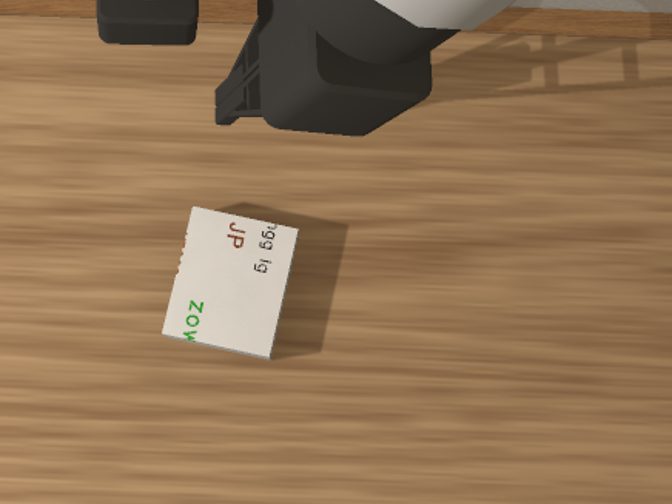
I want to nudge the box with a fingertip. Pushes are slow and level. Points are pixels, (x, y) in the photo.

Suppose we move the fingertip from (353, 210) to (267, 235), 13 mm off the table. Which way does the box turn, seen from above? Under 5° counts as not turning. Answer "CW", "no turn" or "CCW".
CCW

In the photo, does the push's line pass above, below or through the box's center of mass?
Above it

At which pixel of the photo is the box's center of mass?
(232, 283)
